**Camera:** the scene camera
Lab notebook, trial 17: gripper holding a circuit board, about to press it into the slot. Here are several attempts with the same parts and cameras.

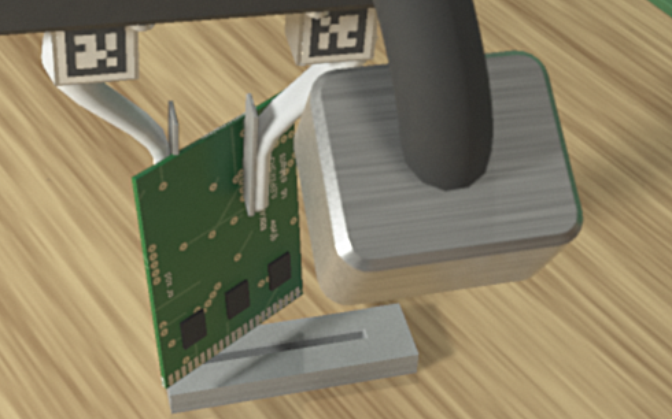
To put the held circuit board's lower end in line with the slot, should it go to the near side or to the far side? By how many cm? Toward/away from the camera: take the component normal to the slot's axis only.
0.55 cm to the far side
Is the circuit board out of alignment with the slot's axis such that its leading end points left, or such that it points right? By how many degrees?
3.5° right
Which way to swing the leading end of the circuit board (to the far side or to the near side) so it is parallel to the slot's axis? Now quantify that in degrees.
1.1° to the far side
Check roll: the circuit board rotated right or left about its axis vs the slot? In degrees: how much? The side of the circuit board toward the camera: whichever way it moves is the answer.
30.5° right
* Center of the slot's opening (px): (278, 346)
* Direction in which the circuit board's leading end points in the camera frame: [0.01, 0.79, 0.61]

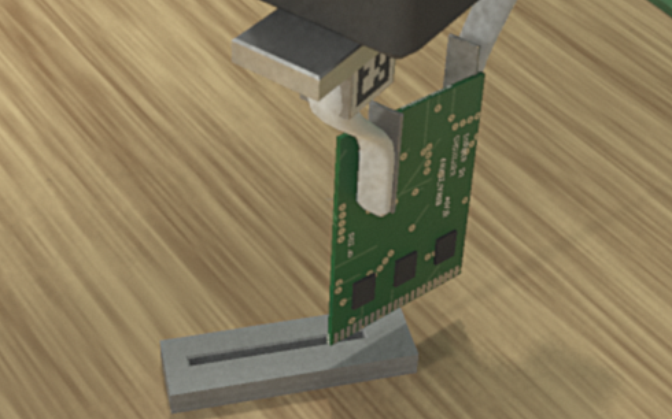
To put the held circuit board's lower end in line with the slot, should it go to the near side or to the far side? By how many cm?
1.07 cm to the near side
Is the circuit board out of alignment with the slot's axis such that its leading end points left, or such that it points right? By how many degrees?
0.2° right
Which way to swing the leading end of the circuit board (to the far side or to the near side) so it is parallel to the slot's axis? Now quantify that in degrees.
2.1° to the far side
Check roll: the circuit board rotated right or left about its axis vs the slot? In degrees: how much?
24.9° right
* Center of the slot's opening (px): (278, 346)
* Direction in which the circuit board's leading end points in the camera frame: [-0.05, 0.80, 0.59]

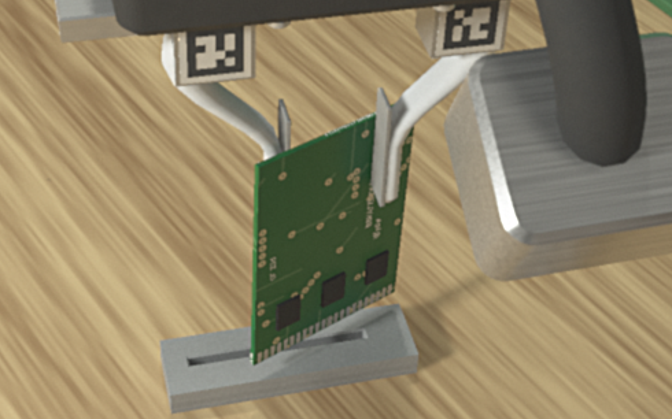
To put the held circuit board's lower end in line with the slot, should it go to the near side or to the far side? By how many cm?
0.28 cm to the near side
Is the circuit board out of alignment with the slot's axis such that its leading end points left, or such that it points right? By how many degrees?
0.9° left
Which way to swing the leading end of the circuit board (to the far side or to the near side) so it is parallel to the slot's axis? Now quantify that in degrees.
0.9° to the near side
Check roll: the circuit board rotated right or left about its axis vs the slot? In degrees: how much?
23.1° right
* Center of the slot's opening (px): (278, 346)
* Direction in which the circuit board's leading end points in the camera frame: [-0.07, 0.77, 0.63]

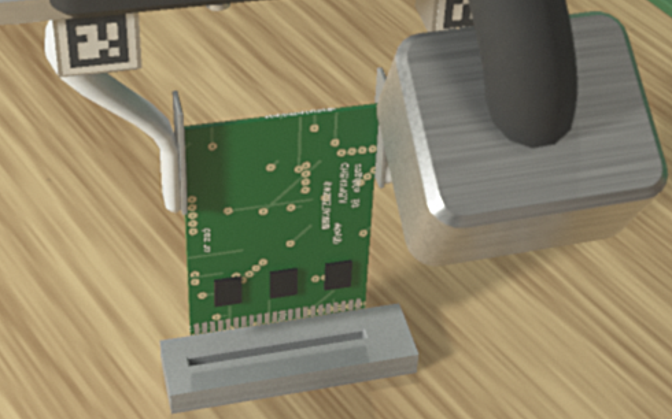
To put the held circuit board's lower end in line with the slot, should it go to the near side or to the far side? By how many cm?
0.00 cm
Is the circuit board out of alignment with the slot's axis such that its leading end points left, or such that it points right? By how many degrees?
0.0°
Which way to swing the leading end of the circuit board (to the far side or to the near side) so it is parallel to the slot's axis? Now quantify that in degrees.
0.0°
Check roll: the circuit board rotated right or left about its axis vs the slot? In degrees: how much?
0.0°
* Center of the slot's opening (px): (278, 346)
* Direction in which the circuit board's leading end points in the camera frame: [-0.06, 0.78, 0.62]

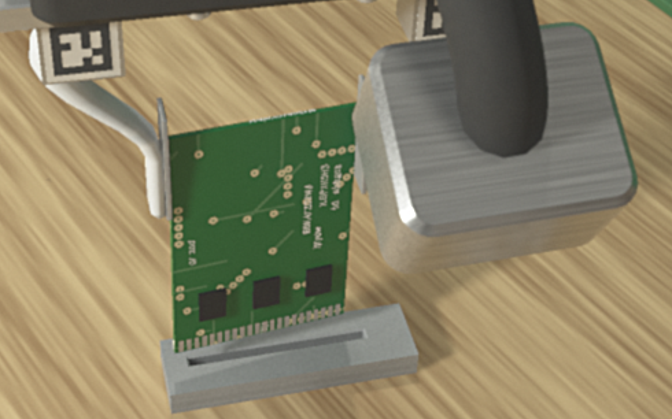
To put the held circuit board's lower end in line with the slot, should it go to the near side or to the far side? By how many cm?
0.13 cm to the far side
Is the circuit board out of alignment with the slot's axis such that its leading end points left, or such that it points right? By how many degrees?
0.7° left
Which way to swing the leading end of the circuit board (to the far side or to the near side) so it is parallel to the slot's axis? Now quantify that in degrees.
3.3° to the far side
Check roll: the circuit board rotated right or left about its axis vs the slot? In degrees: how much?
7.5° right
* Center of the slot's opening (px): (278, 346)
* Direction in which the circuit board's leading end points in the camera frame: [-0.07, 0.82, 0.58]

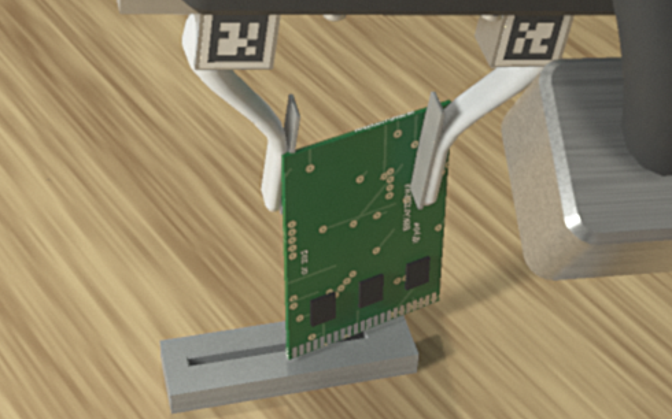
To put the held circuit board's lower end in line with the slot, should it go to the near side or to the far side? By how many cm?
0.62 cm to the near side
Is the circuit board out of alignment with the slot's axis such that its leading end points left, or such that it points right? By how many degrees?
2.1° right
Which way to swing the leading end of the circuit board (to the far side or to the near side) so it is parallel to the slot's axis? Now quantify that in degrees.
1.7° to the far side
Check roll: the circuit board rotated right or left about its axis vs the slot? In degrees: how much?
14.7° right
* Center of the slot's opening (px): (278, 346)
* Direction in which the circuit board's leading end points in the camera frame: [-0.02, 0.80, 0.60]

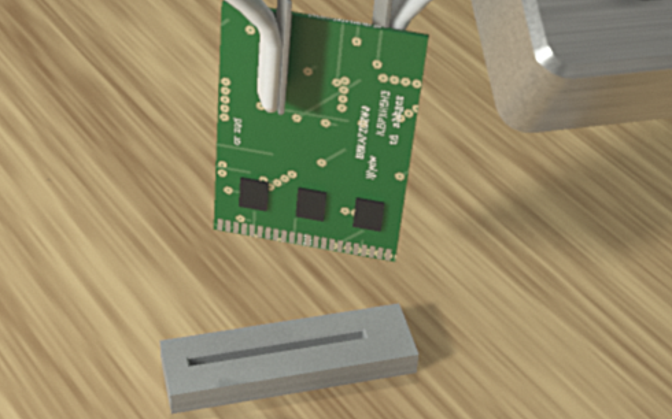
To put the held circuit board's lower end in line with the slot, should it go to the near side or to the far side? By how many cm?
0.17 cm to the near side
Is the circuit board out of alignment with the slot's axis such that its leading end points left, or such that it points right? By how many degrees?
2.5° left
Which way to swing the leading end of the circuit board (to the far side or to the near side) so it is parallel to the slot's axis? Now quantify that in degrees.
0.7° to the far side
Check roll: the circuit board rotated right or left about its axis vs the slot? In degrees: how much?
23.8° left
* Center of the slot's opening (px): (278, 346)
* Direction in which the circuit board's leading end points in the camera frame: [-0.10, 0.79, 0.61]
